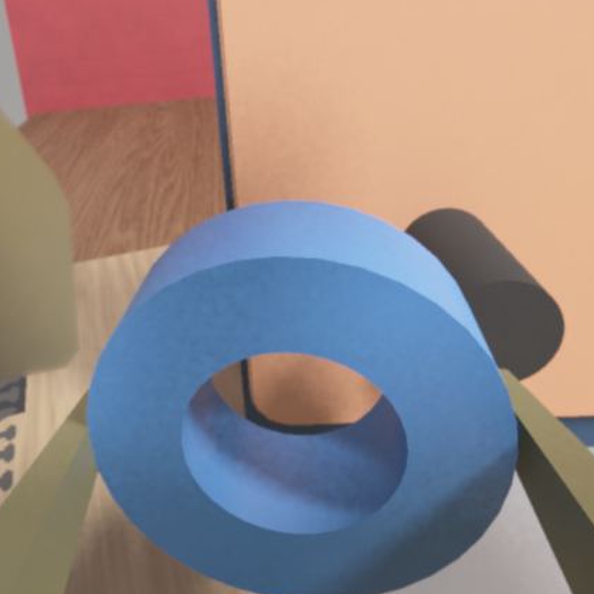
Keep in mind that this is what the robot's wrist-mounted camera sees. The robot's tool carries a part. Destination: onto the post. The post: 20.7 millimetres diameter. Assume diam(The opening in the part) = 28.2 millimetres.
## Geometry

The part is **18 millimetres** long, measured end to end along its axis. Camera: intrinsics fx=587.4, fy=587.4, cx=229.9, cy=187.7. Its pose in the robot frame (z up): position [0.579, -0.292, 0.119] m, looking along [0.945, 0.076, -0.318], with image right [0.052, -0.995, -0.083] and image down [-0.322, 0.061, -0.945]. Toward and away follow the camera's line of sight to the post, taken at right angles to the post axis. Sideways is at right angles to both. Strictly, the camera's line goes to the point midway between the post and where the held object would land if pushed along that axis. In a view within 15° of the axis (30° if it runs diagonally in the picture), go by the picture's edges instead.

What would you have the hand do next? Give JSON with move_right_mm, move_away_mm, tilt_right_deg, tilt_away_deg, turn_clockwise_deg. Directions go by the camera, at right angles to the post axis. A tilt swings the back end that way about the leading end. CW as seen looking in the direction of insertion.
{"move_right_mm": 32.1, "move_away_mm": 15.7, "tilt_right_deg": 5, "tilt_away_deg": 1, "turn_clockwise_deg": 0}
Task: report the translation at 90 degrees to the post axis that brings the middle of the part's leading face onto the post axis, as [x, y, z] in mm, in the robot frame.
[0.0, -35.5, -4.6]
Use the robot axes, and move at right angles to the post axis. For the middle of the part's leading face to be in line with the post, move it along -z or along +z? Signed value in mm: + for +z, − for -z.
-4.6
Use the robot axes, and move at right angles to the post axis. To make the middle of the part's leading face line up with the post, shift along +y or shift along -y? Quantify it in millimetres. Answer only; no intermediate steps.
-y, 35.5 mm
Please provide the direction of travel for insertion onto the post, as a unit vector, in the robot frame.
[1.00, 0.00, 0.00]
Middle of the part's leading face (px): (295, 361)
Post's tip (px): (501, 334)
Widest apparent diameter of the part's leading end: 351 px
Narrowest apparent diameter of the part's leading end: 293 px
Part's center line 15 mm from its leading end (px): (292, 431)
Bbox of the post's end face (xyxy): [440, 280, 564, 385]
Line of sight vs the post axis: 38.1°
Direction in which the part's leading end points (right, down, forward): [0.13, -0.33, 0.93]
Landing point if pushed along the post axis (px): (292, 320)
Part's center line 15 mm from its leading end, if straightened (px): (302, 431)
